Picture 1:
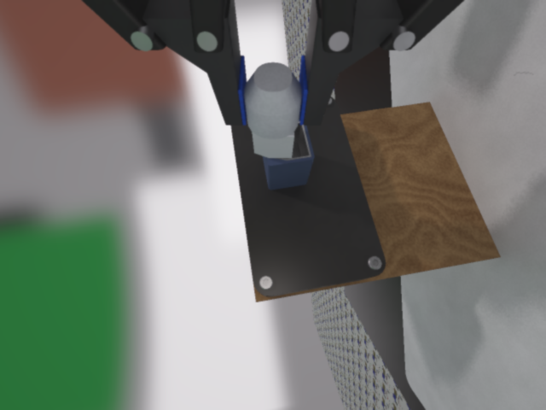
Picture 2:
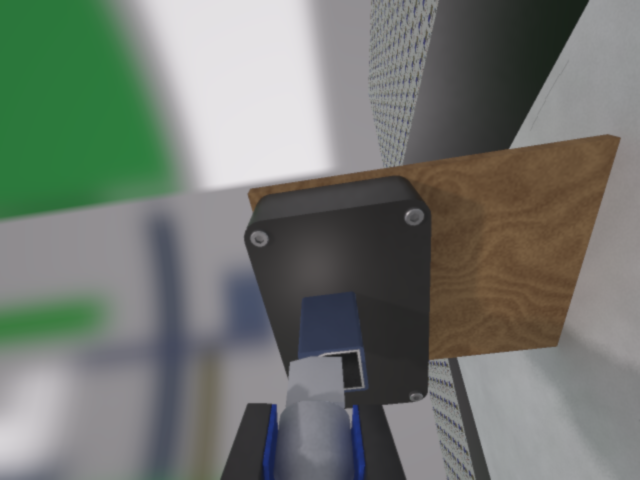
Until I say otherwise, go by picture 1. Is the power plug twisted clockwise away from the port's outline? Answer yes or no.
Yes
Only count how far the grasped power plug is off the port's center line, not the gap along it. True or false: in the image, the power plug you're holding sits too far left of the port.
True
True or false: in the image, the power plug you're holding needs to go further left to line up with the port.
False
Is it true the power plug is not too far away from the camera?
Yes
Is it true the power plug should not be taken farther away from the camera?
No
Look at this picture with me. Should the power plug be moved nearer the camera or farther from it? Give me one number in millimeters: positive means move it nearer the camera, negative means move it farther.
-1 mm
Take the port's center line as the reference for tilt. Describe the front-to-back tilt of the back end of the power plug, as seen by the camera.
Leaning away from the camera
